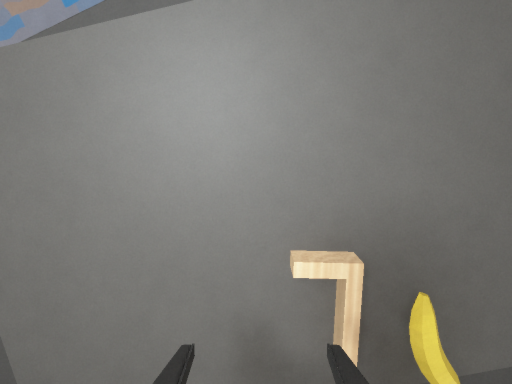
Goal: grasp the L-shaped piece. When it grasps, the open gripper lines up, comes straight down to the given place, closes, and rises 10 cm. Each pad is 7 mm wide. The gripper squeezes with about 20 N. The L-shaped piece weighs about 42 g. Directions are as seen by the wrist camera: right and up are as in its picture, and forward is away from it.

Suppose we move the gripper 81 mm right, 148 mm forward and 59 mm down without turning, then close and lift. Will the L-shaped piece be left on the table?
No.

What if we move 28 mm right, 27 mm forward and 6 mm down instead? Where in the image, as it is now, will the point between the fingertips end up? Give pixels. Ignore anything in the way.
[305, 337]

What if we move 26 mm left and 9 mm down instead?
[211, 366]

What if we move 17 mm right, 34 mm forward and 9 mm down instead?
[286, 336]

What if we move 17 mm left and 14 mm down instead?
[228, 376]
